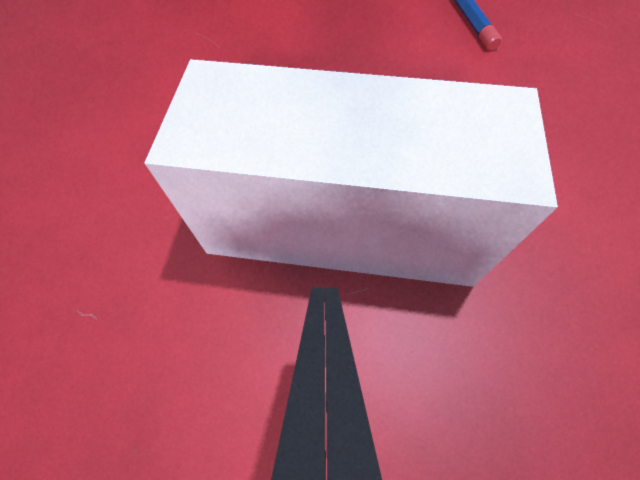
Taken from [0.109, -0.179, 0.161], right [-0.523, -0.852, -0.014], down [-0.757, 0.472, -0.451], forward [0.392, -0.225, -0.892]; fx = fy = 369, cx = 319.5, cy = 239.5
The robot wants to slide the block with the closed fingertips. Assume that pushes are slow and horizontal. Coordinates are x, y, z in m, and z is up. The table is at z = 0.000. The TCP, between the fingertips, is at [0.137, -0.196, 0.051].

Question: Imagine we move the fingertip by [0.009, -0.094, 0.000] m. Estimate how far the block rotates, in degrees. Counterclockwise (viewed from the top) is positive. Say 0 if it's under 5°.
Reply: 23

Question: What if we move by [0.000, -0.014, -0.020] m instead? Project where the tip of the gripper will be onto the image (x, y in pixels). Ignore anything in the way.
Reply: [356, 305]
